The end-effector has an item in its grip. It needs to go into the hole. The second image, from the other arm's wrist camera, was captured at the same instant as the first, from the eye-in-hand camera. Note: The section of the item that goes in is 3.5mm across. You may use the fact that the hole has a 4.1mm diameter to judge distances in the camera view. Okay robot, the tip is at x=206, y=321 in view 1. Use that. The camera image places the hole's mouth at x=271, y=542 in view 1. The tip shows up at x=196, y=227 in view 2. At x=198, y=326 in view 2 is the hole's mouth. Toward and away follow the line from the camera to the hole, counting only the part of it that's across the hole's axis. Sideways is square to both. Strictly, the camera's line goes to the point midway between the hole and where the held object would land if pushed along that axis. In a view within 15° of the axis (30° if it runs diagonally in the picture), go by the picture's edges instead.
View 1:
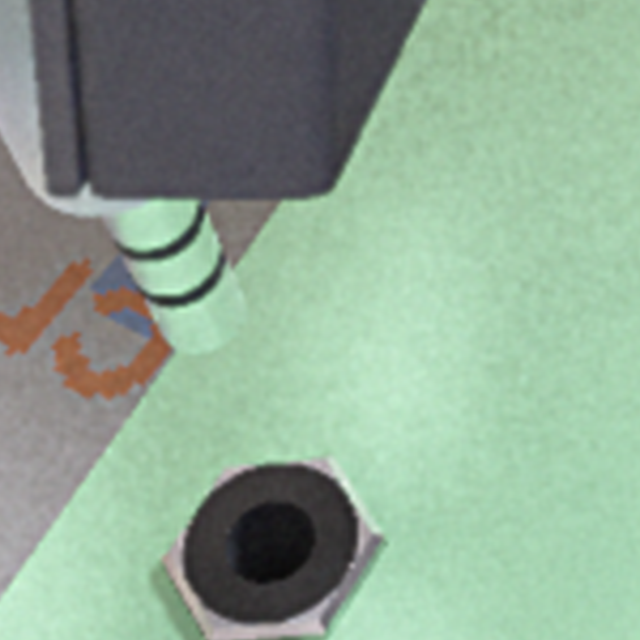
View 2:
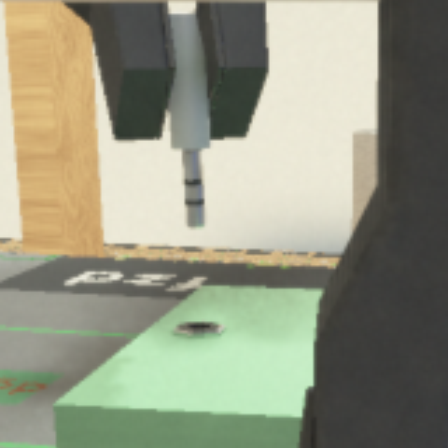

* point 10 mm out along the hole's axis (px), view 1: x=230, y=436
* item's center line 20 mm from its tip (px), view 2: x=188, y=112
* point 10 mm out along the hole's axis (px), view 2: x=197, y=272
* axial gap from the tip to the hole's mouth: 18.0 mm
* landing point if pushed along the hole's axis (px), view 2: x=199, y=325
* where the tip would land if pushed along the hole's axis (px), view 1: x=281, y=523
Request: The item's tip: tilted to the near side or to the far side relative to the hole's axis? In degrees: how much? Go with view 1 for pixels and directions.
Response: 0.1° to the far side
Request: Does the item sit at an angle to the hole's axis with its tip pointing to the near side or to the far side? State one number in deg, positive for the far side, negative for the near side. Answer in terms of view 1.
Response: 0.1
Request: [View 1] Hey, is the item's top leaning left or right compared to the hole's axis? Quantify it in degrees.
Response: 2.9° left
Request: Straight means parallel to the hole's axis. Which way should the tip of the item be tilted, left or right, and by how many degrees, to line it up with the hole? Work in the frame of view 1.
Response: Left, 2.9 degrees
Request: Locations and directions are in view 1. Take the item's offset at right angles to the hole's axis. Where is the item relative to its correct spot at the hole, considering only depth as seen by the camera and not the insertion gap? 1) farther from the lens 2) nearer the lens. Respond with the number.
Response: 1
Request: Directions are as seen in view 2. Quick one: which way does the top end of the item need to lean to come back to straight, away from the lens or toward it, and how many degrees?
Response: Away from the lens, 1.8°
